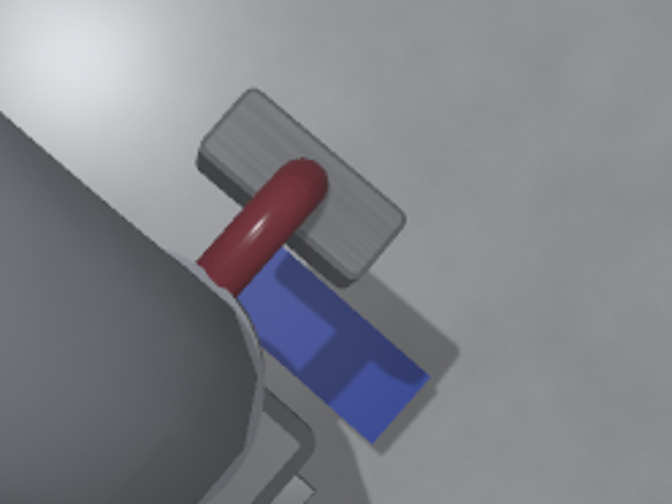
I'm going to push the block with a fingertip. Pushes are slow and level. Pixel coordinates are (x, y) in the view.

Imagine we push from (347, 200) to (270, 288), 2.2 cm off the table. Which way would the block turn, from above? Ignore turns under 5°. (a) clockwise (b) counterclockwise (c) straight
b
